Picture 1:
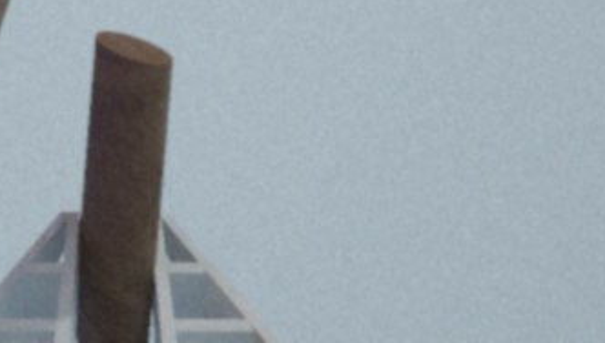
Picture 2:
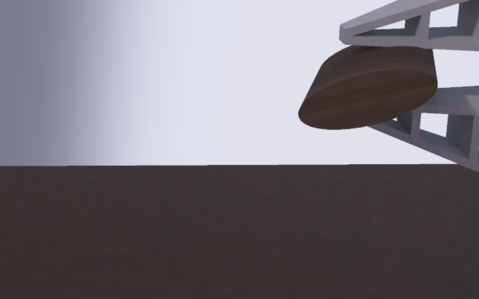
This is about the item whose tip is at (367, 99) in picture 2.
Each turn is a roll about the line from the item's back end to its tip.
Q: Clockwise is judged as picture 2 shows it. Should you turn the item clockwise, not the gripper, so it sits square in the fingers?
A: yes
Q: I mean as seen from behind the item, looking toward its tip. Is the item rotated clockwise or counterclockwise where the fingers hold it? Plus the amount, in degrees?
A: 18° clockwise
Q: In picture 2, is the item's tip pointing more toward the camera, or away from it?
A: toward
